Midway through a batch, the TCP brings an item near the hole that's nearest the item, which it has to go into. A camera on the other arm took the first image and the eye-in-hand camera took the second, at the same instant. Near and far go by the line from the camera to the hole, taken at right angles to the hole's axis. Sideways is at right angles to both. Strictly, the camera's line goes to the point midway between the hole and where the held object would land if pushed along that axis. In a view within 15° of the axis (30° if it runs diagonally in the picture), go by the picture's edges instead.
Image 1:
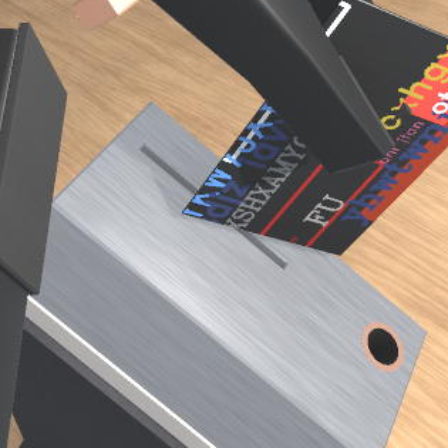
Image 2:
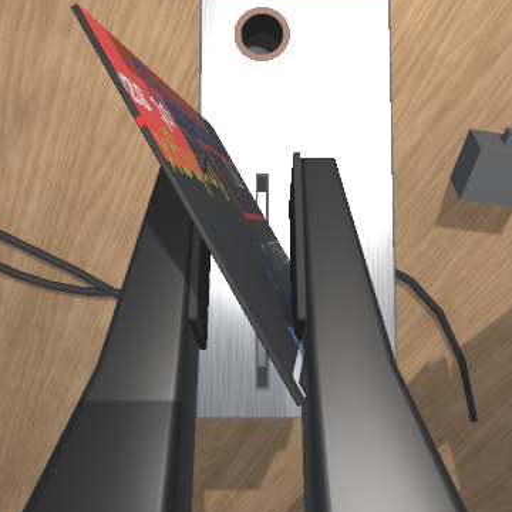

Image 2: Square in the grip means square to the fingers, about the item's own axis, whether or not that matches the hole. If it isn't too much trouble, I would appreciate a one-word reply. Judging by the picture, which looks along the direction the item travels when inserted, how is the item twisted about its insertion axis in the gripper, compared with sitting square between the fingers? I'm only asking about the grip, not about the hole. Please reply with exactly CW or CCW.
CCW
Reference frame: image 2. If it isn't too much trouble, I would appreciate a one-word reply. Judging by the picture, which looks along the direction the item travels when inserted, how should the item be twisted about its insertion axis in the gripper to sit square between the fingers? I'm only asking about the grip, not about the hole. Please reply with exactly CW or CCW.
CW
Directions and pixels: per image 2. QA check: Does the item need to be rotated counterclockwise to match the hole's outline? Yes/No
No
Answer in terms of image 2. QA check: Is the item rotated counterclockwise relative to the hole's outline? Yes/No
Yes
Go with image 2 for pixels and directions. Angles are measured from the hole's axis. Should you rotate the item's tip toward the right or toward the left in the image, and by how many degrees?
Toward the left, 6°
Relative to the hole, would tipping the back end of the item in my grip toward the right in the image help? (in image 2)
Yes
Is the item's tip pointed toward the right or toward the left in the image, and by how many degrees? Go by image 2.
Toward the right, 6°
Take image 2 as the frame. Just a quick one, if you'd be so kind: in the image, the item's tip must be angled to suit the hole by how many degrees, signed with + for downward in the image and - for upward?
+4°
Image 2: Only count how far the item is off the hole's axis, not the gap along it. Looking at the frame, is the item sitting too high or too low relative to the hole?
Too high
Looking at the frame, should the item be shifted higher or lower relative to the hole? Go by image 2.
Lower
